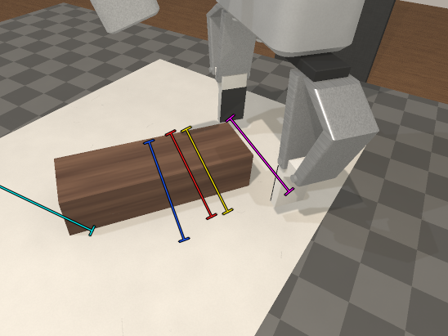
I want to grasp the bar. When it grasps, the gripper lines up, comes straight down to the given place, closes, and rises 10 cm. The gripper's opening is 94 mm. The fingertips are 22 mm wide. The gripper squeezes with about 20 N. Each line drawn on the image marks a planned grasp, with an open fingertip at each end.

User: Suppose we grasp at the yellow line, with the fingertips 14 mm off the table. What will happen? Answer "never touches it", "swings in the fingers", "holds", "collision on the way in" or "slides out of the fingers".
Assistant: holds
